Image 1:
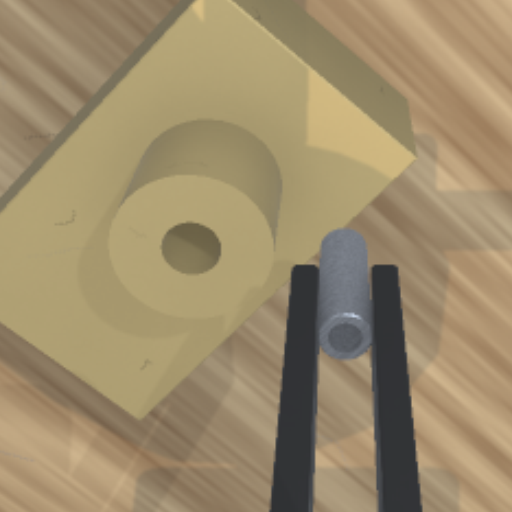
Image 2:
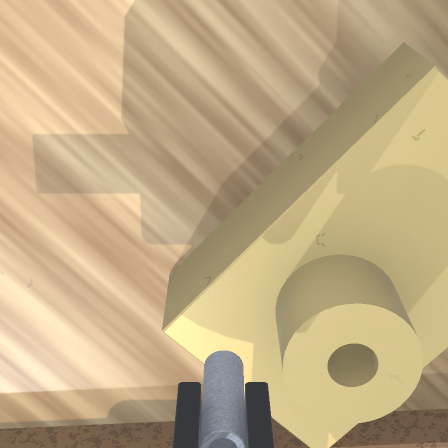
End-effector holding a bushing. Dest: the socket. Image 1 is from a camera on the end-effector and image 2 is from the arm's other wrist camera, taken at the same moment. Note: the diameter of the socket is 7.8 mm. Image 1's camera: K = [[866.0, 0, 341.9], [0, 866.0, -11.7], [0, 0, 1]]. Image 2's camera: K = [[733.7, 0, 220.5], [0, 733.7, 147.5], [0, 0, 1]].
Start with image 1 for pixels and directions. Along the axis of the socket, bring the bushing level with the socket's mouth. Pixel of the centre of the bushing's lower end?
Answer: (343, 247)
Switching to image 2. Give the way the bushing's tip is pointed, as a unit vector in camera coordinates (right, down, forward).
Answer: [0.01, -0.33, 0.94]
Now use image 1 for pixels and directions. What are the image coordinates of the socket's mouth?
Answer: (191, 248)
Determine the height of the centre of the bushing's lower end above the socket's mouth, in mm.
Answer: 0
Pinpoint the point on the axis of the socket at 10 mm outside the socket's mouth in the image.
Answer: (177, 297)
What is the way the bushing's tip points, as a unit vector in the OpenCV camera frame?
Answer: [-0.01, -0.27, 0.96]
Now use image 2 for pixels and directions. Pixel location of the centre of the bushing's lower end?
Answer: (223, 367)
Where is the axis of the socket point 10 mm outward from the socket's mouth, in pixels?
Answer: (365, 408)
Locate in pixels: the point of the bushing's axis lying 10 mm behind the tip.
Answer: (223, 411)
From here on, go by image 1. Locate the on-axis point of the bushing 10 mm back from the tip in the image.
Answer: (344, 296)
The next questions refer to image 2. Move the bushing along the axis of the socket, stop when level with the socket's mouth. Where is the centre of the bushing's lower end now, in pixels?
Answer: (223, 366)
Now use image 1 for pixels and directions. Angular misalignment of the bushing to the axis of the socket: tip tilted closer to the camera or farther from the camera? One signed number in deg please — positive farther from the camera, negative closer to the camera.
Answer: 1
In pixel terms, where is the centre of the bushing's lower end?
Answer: (343, 248)
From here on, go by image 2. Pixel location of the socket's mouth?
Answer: (352, 365)
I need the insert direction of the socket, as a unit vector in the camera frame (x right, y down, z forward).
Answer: [0.00, -0.31, 0.95]
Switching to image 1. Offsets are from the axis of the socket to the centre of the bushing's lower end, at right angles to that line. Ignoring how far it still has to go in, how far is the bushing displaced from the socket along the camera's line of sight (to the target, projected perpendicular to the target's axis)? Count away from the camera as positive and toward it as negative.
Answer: -3 mm
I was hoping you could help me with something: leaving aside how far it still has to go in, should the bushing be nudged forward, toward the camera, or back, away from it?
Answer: back
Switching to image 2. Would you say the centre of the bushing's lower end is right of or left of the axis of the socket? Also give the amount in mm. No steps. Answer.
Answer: 19 mm left
